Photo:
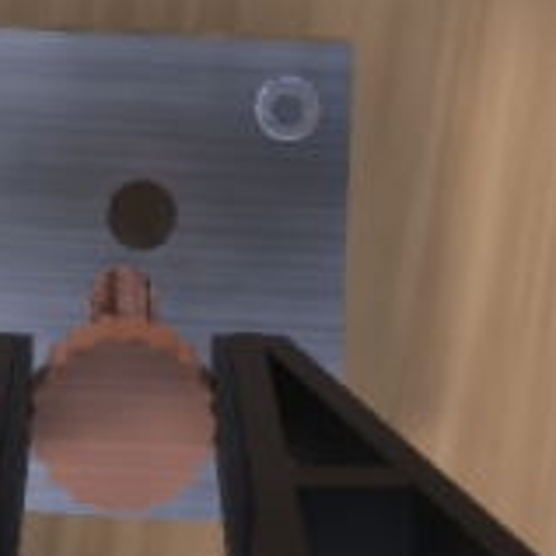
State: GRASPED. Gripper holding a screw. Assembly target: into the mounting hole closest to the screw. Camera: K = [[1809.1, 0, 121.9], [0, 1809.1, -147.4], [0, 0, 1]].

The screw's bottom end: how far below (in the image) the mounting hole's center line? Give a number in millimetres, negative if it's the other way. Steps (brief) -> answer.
Tip at [122, 296], mounting hole at [142, 215]
Gap along the axis ≈ 20.3 mm
Pushed straight in, it lands at [132, 240]
Its miss has a component of 25.3 px toward the bottom of the picture
Scale that way ≈ 11.69 px/mm
Offset = 25.3 / 11.69 = 2.2 mm
Answer: 2.2

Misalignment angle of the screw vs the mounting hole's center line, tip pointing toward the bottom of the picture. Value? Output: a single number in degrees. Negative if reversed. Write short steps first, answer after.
Tip at [122, 296]
20 mm back along its center line: [122, 420]
If it were straight, that would be at [109, 370]
The difference has a component of 51.3 px toward the bottom of the picture
At about 15.8 px/mm, that's 51.3 / 15.8 = 3.2 mm
Its back end leans asin(3.2 / 20) = 9° that way, so its tip points toward the top of the picture
Answer: -9
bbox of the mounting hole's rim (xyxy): [106, 180, 177, 250]
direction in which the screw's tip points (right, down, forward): [0.00, -0.15, 0.99]
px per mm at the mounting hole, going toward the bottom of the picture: 11.7
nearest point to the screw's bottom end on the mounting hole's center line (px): [133, 267]
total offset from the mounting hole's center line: 2.3 mm
